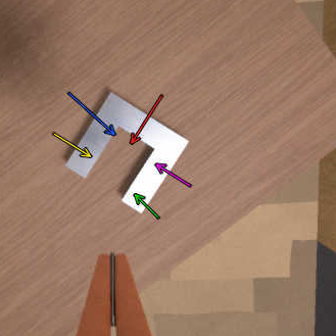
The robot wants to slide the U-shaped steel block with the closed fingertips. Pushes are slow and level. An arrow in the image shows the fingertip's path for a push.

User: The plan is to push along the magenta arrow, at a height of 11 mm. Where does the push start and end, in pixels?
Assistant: From (190, 185) to (156, 164)

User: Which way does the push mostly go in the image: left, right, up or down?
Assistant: left

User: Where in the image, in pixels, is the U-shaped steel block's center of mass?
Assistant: (129, 147)

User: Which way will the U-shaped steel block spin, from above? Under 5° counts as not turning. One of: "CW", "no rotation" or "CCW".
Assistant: no rotation
